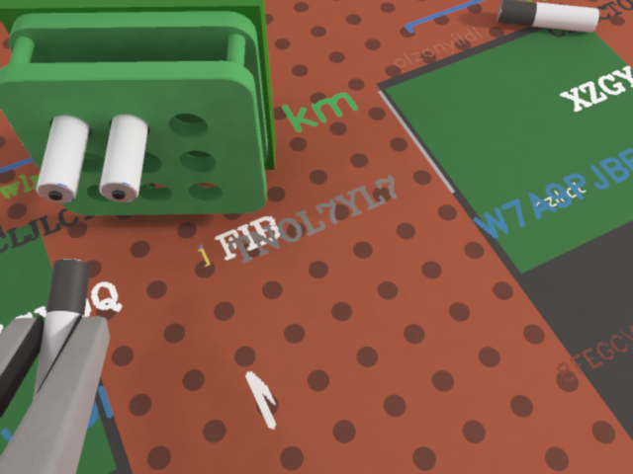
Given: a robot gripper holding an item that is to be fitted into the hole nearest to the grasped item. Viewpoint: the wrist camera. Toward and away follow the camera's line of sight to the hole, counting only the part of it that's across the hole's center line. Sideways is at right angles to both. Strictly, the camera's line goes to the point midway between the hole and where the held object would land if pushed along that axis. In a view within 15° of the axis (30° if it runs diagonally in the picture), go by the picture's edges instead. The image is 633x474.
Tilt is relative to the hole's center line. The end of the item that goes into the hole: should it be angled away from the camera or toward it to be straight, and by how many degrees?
Away from the camera, 6.9°
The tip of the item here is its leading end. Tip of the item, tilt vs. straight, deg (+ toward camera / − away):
6.9°
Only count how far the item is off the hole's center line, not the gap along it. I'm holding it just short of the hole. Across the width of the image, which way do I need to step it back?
To the left.
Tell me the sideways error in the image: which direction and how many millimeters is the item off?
Right, 1.0 mm
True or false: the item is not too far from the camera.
False
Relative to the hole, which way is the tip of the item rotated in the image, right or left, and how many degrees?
Left, 2.9 degrees
